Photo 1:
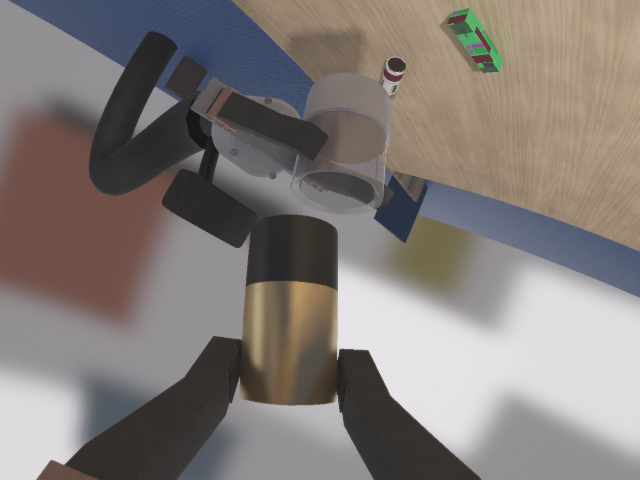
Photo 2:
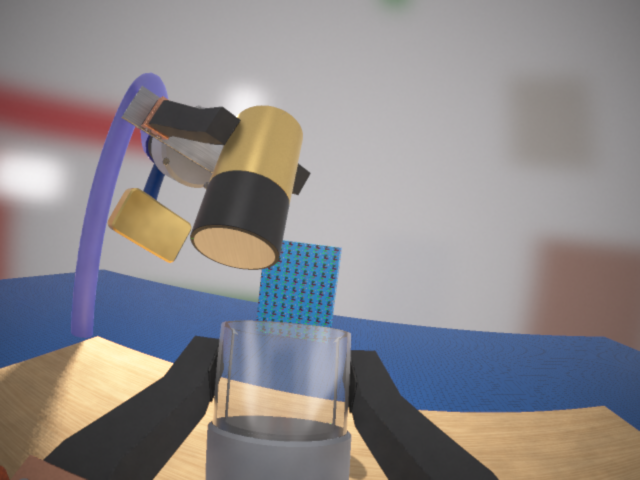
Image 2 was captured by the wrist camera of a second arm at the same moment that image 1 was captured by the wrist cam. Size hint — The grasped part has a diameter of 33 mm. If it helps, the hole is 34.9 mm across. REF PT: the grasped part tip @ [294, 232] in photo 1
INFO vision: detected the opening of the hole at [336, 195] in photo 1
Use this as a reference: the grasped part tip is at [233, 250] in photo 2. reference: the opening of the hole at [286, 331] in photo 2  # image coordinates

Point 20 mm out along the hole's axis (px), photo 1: [330, 236]
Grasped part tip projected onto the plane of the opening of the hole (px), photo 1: [305, 172]
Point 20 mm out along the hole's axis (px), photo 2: [290, 273]
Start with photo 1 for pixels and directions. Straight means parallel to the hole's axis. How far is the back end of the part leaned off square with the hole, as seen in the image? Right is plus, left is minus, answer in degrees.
7°
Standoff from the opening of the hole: 26.8 mm
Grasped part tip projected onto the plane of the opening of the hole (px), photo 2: [223, 325]
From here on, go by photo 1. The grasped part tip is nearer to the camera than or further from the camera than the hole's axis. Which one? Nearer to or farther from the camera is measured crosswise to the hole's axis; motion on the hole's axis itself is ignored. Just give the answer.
Nearer
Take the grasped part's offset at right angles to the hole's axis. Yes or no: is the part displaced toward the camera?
Yes
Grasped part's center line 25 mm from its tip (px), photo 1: [291, 297]
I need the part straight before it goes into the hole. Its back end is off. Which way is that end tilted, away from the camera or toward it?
Toward the camera.
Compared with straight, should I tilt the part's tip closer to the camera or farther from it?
Closer to the camera.
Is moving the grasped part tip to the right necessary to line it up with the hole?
Yes
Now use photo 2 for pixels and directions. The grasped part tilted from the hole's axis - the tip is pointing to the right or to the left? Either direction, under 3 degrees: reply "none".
Left
